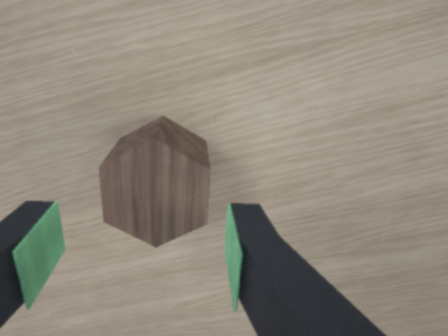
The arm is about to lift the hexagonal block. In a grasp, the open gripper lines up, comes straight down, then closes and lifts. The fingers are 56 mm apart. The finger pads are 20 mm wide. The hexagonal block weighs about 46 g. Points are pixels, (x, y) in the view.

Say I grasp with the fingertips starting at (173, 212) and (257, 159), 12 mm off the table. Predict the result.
A finger hits the hexagonal block on the way in.
